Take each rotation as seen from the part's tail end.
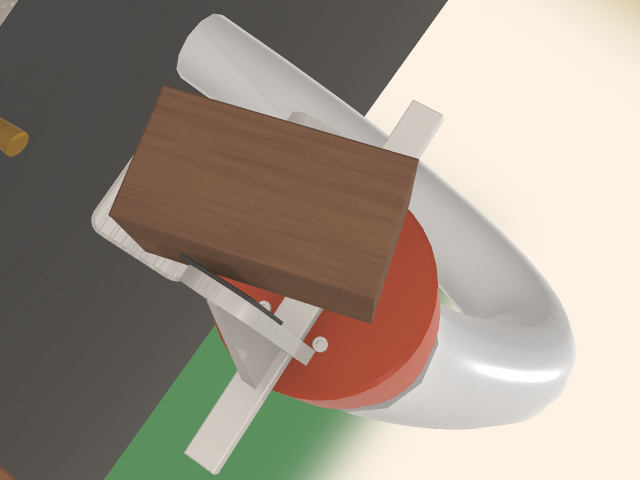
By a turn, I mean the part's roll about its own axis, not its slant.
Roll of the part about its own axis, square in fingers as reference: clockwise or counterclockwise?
clockwise
